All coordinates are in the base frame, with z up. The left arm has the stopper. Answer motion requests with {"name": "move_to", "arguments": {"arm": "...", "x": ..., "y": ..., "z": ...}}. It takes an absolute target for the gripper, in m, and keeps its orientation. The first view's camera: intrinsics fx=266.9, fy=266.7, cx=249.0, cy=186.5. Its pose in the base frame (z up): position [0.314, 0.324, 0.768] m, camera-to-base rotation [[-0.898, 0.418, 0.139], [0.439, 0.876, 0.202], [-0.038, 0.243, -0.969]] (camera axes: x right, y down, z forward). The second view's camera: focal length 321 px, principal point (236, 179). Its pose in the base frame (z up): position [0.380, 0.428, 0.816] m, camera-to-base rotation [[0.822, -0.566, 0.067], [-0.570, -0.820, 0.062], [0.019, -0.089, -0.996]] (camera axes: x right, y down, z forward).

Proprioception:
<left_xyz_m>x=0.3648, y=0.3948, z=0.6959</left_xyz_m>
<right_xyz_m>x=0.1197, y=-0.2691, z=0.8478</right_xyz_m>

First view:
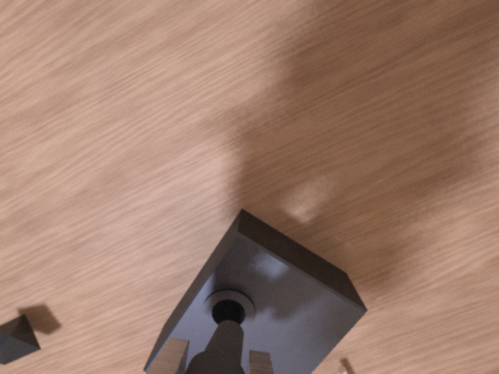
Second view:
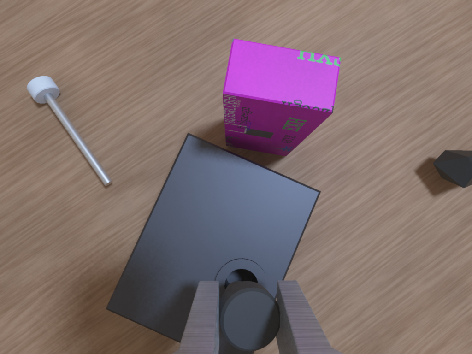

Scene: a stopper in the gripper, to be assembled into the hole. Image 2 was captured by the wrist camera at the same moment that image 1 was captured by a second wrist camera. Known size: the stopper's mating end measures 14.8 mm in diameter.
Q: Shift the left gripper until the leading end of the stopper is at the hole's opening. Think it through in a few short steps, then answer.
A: Now at x=0.3648, y=0.3948, z=0.6959
Move by x=0.0021, y=-0.0004, z=-0.0116
x: 0.3648 + 0.0021 = 0.3669
y: 0.3948 - 0.0004 = 0.3944
z: 0.6959 - 0.0116 = 0.6843
Answer: {"name": "move_to", "arguments": {"arm": "left", "x": 0.3669, "y": 0.3944, "z": 0.6843}}
